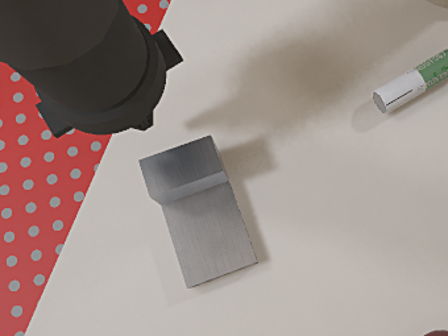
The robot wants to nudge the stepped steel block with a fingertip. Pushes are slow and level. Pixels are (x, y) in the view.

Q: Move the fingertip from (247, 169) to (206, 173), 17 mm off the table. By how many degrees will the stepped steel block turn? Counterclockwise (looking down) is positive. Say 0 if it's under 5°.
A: 22
